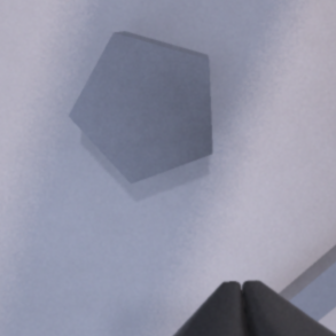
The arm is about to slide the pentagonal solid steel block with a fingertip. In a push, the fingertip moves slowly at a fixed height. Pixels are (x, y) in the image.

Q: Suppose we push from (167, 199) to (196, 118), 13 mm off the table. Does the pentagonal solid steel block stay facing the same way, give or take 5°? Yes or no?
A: No
